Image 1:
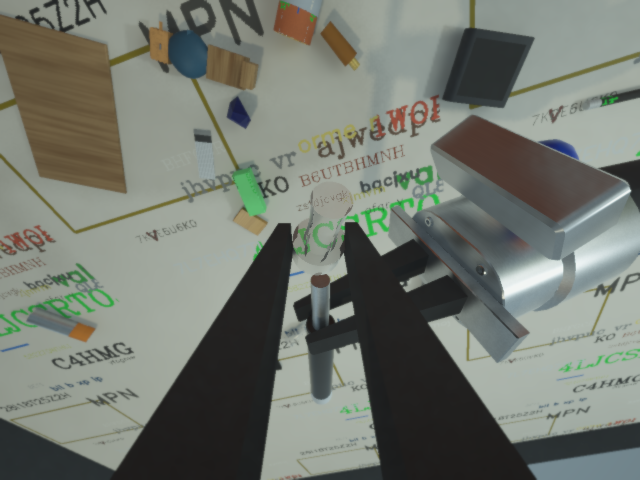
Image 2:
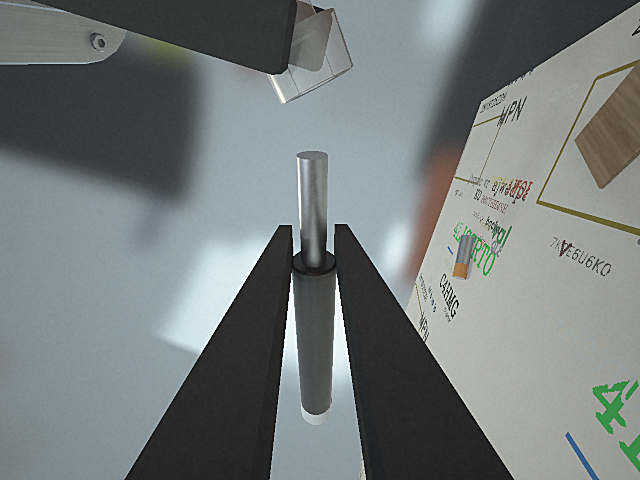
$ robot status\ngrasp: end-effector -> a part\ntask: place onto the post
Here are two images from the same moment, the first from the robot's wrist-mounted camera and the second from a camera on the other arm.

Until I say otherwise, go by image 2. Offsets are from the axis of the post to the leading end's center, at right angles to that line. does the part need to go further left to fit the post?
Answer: yes
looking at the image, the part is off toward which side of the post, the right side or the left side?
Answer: the right side
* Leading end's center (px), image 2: (316, 86)
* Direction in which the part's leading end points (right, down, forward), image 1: [-0.12, 0.40, 0.91]
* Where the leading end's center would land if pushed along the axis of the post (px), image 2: (317, 153)
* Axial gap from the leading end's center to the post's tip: 14.5 mm
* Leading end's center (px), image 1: (316, 251)
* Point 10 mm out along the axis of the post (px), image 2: (311, 109)
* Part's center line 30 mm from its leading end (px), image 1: (329, 208)
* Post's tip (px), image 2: (312, 155)
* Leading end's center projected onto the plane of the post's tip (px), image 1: (316, 278)
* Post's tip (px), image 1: (320, 280)
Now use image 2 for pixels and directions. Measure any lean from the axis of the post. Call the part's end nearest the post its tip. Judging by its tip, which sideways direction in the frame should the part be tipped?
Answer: Left
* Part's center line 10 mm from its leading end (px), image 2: (295, 34)
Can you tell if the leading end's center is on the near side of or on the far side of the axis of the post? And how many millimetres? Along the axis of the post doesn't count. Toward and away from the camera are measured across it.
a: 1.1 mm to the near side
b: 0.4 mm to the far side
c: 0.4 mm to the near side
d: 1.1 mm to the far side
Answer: d
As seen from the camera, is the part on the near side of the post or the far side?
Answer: far
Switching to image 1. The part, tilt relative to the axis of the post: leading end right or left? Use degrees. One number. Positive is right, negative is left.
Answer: -7
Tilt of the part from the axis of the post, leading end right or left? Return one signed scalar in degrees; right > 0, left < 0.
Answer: -7
